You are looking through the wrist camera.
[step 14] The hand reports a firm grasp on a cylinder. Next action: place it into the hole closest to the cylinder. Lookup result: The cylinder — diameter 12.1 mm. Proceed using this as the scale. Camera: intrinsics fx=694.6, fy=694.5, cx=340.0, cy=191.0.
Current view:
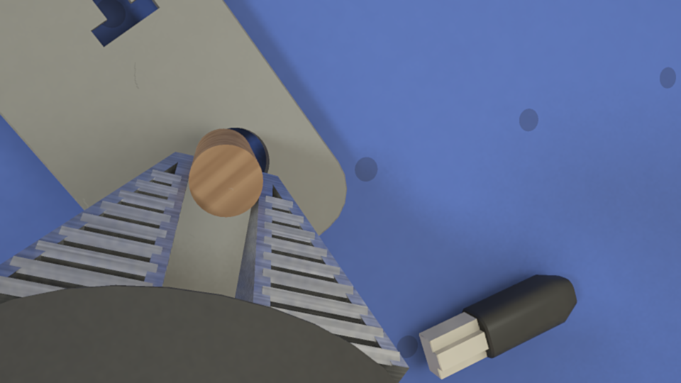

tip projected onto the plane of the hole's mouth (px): [217, 154]
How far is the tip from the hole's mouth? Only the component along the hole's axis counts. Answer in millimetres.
Hard to tell from nearly end-on: roughly 0 to 13 mm. A side view would settle it.
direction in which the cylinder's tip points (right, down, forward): [-0.17, -0.16, 0.97]
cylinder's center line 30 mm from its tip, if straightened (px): [255, 168]
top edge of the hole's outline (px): [235, 127]
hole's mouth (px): [235, 162]
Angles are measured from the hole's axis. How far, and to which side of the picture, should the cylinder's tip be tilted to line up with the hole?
10° to the left
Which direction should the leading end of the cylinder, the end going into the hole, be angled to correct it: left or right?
left
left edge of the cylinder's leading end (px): [195, 157]
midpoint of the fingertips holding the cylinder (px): [224, 173]
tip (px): [223, 156]
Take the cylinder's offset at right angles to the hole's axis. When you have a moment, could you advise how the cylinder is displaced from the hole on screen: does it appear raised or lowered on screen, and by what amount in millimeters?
Raised, 1.9 mm
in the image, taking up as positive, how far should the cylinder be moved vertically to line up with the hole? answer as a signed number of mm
-1.9 mm
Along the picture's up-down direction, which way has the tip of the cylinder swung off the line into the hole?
Upward
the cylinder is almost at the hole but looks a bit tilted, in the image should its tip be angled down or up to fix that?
its tip should be angled down.
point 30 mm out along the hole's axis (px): [268, 174]
